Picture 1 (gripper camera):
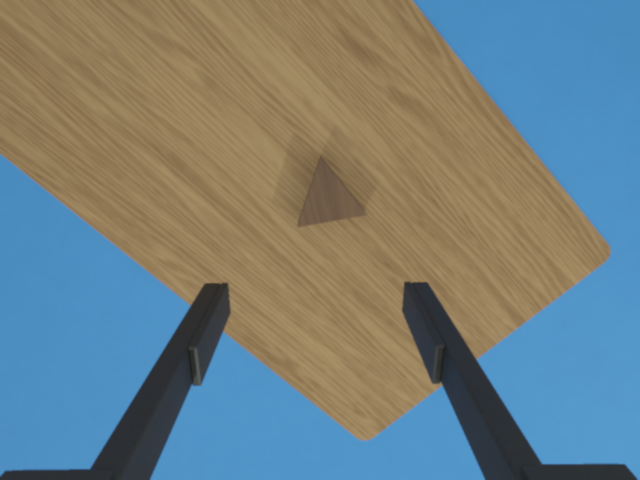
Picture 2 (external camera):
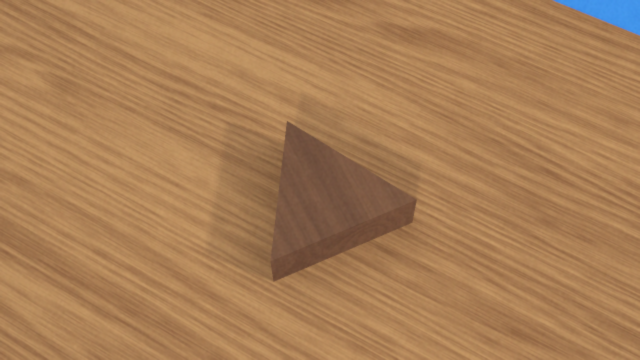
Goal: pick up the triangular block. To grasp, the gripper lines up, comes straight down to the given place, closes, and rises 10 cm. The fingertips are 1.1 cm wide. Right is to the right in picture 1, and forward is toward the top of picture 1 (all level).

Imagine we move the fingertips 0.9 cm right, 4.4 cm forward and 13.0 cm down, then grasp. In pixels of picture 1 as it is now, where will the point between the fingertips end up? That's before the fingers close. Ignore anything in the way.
[331, 126]

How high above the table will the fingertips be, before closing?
0.6 cm

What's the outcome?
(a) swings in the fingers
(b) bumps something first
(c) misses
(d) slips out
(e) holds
c

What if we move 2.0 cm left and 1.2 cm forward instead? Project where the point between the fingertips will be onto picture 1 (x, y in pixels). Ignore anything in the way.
[251, 261]

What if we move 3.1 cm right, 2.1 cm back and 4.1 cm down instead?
[388, 295]

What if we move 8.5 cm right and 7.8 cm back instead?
[541, 479]

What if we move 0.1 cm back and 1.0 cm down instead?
[316, 283]
